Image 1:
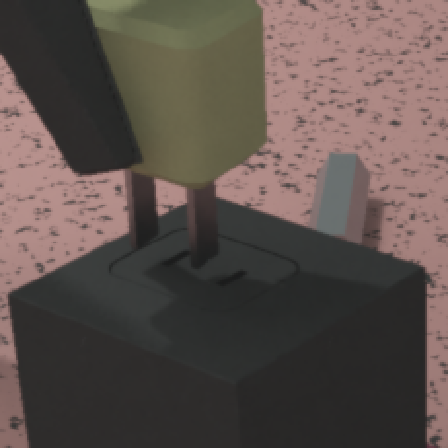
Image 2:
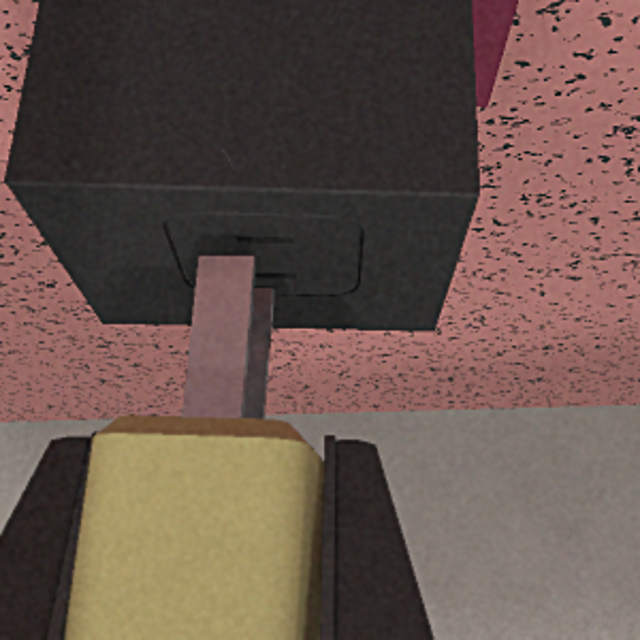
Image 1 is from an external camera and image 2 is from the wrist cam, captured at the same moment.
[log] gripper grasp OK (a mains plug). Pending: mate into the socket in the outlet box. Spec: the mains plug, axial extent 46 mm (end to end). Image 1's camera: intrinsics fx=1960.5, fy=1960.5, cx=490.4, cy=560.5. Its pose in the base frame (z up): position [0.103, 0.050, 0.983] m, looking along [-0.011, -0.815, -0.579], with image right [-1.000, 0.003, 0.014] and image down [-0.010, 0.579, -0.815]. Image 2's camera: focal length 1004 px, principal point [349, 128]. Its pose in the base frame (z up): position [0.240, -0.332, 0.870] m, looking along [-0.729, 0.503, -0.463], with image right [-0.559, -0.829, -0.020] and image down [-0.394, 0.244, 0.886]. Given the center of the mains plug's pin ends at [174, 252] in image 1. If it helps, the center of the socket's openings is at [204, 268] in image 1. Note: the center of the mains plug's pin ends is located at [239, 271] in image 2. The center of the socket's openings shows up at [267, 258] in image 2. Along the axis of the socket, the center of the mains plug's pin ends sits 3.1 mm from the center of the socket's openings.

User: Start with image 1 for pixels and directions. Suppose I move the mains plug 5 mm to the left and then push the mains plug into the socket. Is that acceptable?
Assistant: Not yet. That move goes the wrong way. Swing the mains plug's back end 3° away from the viewer, pivoting on its tip. Roll it 6° clockwise, as seen from its back end. Shift the mains plug 5 mm to the right. Then guide it straight in.
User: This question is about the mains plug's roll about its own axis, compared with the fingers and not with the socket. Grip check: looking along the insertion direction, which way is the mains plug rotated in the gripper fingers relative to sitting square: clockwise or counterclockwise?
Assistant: Counterclockwise
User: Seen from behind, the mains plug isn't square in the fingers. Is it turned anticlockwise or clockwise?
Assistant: anticlockwise
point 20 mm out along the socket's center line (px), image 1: [196, 160]
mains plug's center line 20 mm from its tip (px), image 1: [167, 145]
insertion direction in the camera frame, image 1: [-0.01, 0.82, 0.58]
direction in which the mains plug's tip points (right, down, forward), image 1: [-0.04, 0.79, 0.61]
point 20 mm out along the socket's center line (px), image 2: [257, 423]
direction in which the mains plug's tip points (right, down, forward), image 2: [0.04, -0.90, 0.42]
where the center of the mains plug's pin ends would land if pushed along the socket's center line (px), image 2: [240, 246]
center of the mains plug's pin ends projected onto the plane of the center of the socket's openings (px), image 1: [176, 268]
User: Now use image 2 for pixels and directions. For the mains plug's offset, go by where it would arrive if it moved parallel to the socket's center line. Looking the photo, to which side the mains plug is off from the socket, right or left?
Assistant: Left
